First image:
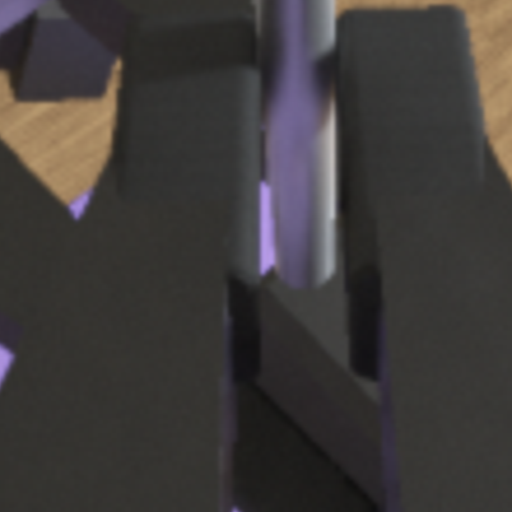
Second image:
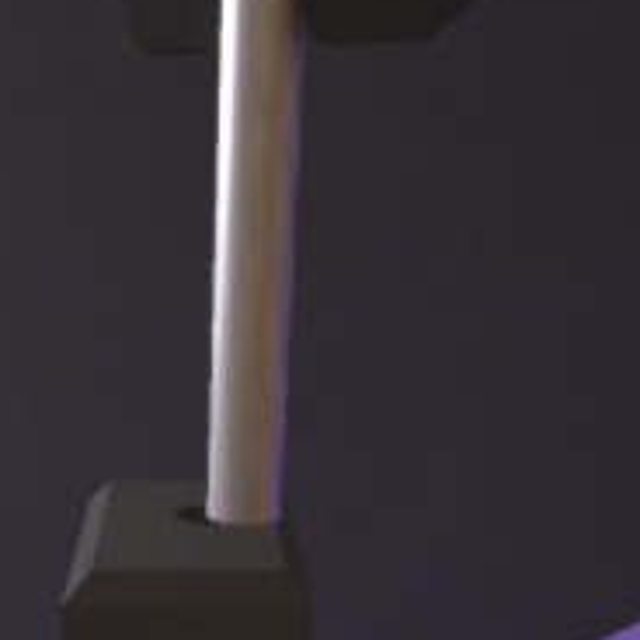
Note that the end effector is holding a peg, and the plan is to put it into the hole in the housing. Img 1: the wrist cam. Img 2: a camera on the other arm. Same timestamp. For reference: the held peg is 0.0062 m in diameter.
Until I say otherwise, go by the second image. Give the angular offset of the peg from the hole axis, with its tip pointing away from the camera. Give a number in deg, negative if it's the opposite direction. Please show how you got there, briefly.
If it were straight, the peg would be seen about 75° from end-on
It's seen about 76° from end-on
Its tail end leans 76 - 75 = 1° away from the camera, so its tip points towards the camera
Final answer: -1
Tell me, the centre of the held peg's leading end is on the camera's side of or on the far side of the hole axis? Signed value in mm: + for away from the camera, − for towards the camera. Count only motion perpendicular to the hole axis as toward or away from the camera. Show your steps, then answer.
The second image: tip at [243, 515], hole at [210, 514]
The first image: tip at [304, 262], hole at [423, 369]
Let g be the gap along the axis, d the offset away from the second image's camera, and s the offset to the right in the second image
s ≈ 3.0 mm
In the second image it looks -0.1 mm out along the axis: 0.97 g + 0.26 d = -0.1
In the first image it looks -14.0 mm across the axis (right is positive): 0.76 d - 0.66 s = -14.0
Solving: g = 4.1 mm, d = -15.8 mm
Final answer: -15.8
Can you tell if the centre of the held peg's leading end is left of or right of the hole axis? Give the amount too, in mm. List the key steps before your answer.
Tip at [243, 515], hole at [210, 514]
Gap along the axis ≈ 4.2 mm
Pushed straight in, it lands at [242, 562]
Its miss has a component of 32.3 px right
Scale that way ≈ 10.71 px/mm
Offset = 32.3 / 10.71 = 3.0 mm
Final answer: right, 3.0 mm
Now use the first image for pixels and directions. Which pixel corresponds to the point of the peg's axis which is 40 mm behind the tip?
[297, 71]
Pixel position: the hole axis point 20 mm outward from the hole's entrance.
[435, 290]
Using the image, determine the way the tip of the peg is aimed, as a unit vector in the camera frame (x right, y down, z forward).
[0.01, 0.45, 0.89]
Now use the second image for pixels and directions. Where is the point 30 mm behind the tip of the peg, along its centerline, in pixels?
[260, 118]
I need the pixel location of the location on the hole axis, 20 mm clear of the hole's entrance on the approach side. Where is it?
[212, 297]
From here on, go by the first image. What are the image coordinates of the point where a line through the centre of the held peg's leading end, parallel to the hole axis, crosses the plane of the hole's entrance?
[304, 278]
